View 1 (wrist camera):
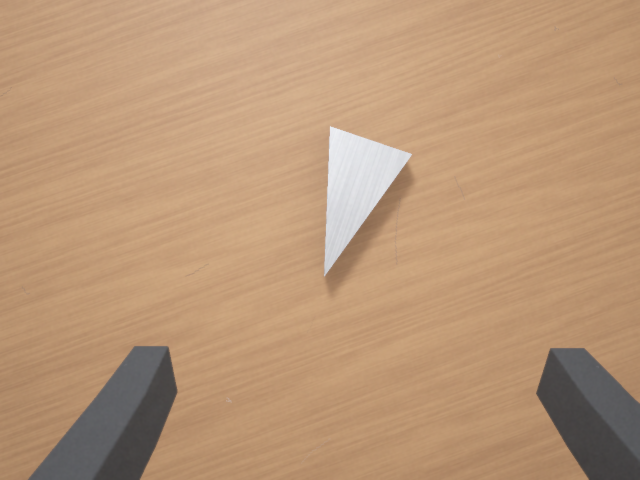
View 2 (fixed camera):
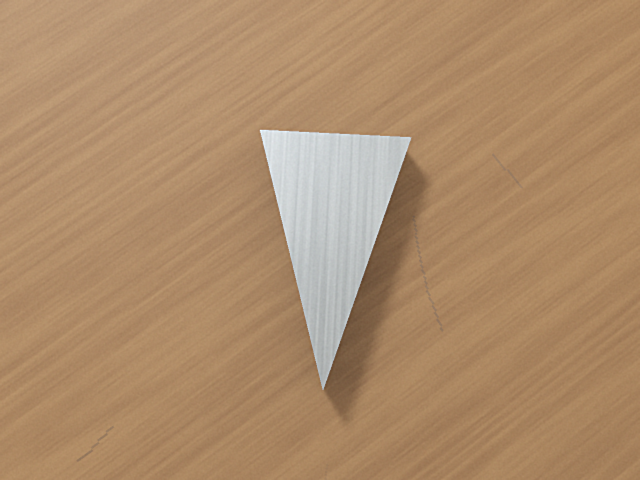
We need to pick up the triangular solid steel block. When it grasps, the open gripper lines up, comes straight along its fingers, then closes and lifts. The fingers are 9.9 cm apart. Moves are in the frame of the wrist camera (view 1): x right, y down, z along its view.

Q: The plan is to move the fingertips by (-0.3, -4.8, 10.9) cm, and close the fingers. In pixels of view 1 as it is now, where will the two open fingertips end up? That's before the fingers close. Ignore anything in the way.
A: (240, 215) and (428, 216)

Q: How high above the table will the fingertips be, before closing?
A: 1.0 cm

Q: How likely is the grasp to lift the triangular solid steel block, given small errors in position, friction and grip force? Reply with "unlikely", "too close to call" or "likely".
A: too close to call

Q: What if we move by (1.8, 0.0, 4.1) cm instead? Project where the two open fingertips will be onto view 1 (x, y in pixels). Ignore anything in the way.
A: (260, 336) and (532, 337)

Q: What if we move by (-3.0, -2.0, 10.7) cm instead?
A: (186, 267) and (376, 268)

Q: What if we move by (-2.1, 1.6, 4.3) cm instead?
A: (156, 378) and (424, 379)
